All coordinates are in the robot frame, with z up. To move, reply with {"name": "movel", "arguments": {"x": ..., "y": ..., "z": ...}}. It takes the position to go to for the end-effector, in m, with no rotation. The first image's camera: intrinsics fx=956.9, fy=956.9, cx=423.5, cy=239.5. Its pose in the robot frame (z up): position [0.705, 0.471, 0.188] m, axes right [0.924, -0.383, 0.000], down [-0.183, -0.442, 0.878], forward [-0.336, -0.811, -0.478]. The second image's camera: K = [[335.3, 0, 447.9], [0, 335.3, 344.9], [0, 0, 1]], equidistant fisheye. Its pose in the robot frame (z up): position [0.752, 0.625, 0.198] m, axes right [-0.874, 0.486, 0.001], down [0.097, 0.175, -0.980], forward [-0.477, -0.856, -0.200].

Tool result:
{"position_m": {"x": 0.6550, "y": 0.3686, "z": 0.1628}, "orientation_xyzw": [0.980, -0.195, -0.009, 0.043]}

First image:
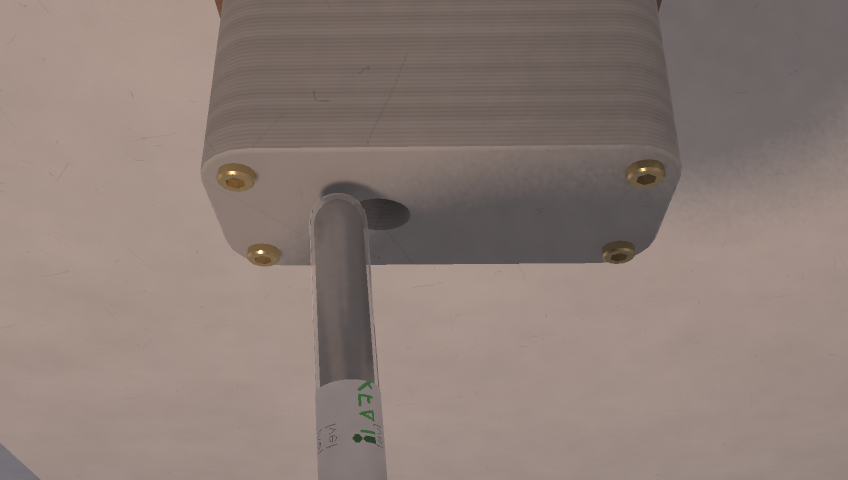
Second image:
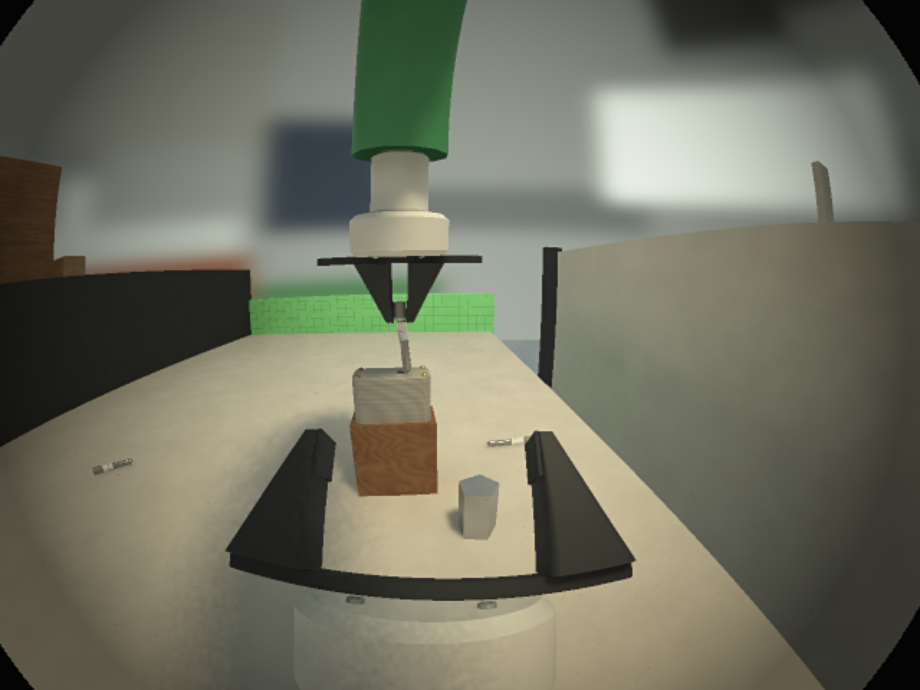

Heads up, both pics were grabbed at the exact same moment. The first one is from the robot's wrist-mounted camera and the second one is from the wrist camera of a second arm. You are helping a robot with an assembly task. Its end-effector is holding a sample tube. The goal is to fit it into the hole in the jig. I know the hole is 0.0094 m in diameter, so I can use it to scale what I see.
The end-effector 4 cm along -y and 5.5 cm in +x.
{"name": "movel", "arguments": {"x": 0.7100, "y": 0.3286, "z": 0.1628}}
